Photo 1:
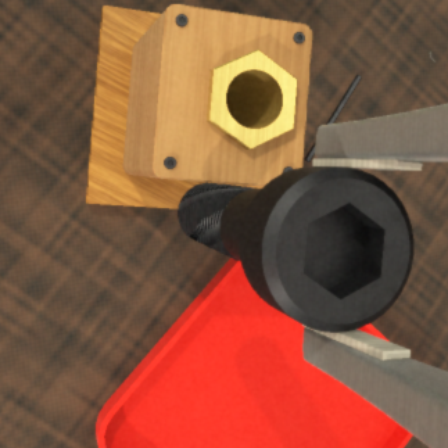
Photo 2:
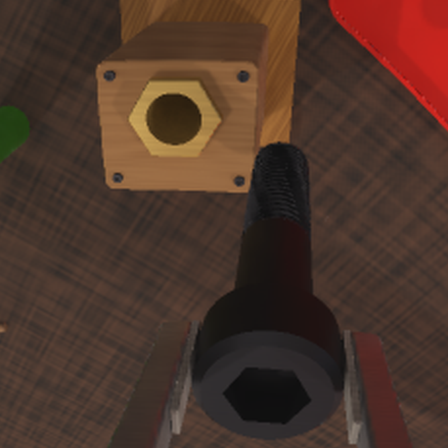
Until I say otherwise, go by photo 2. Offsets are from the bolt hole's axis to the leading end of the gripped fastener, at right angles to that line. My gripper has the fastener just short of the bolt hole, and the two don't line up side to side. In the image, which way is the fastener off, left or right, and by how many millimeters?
Right, 41.5 mm
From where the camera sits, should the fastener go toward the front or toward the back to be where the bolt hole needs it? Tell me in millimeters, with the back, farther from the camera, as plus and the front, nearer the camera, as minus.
-5.1 mm
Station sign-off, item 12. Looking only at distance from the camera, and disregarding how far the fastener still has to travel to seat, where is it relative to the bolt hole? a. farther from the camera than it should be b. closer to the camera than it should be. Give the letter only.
a
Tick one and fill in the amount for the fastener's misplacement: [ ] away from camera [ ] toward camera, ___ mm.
Away from camera, 5.1 mm
